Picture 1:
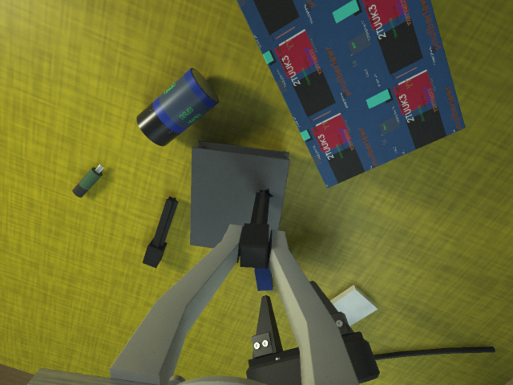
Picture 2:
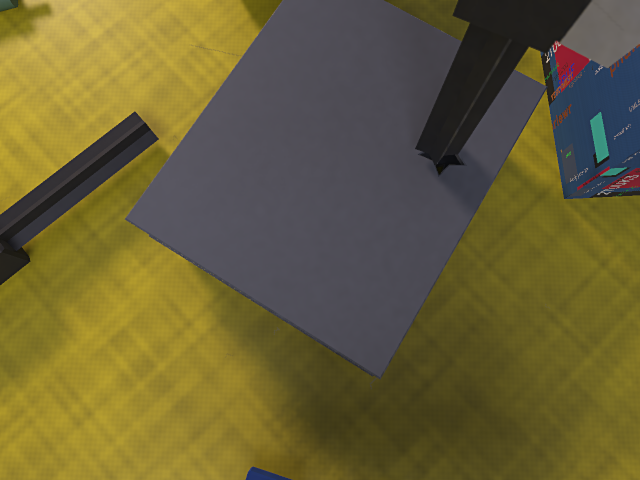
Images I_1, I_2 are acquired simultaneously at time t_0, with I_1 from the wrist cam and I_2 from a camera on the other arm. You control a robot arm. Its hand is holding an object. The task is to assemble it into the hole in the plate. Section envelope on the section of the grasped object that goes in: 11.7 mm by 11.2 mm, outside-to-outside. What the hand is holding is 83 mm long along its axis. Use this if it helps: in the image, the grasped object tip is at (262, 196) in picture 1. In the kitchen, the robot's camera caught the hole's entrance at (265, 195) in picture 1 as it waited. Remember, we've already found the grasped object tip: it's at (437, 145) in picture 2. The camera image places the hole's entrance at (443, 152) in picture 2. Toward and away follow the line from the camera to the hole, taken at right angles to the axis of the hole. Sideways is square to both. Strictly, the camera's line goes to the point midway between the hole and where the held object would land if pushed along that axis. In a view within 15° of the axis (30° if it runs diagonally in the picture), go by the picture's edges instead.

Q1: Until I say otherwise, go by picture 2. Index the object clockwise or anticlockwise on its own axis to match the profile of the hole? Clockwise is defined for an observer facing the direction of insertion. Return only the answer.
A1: Clockwise
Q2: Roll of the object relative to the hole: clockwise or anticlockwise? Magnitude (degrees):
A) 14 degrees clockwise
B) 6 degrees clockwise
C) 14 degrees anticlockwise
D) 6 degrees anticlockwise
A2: D
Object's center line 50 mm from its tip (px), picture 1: (257, 227)
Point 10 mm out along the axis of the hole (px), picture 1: (264, 200)
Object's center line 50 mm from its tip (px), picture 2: (499, 28)
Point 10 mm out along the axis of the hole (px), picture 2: (452, 137)
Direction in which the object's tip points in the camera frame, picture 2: [0.01, 0.22, 0.98]
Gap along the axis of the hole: 2 mm
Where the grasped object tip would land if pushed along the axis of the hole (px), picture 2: (435, 148)
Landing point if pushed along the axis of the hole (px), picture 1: (262, 194)
